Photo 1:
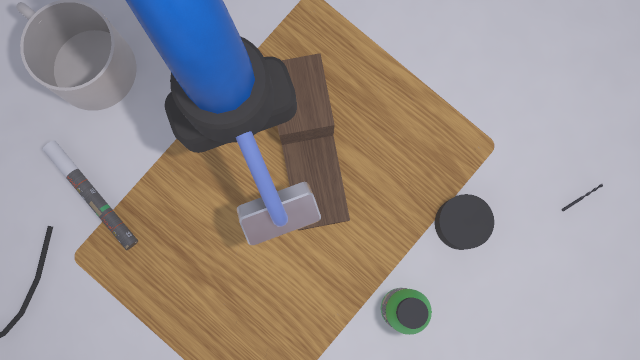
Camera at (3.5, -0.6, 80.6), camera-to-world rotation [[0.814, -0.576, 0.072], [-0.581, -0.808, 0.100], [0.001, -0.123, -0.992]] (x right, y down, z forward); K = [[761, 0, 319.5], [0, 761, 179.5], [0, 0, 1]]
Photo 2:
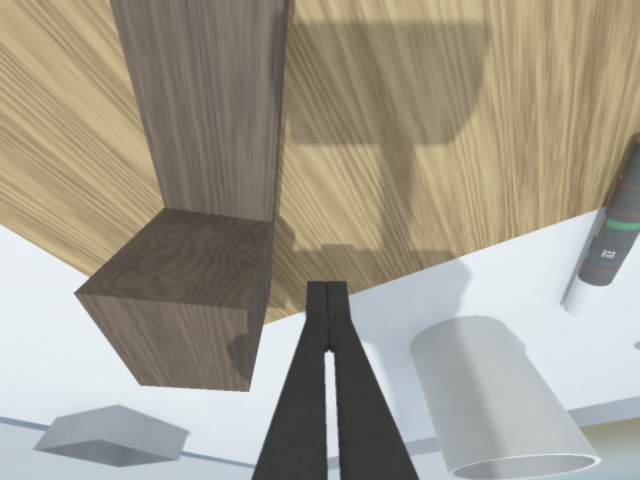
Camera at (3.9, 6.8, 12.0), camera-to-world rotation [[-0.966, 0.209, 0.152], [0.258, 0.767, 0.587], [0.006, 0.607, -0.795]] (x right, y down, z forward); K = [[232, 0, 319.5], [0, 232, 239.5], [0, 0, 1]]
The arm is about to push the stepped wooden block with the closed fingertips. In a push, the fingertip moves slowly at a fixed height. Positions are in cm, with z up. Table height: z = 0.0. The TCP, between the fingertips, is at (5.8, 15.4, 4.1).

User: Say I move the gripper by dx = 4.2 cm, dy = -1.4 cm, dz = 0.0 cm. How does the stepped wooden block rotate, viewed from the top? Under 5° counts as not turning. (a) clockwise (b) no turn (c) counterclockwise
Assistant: b

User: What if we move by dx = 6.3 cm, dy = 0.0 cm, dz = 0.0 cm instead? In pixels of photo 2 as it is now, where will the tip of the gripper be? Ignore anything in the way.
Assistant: (213, 305)

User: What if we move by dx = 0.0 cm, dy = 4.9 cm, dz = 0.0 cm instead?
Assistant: (345, 335)

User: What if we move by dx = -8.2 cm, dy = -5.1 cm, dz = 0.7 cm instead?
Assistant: (556, 140)

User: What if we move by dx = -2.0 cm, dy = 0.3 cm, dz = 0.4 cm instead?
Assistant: (369, 288)

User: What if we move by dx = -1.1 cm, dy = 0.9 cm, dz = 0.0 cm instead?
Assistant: (350, 292)

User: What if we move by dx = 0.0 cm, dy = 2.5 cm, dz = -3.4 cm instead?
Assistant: (334, 270)

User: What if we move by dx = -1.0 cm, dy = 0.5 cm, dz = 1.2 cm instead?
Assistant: (351, 308)
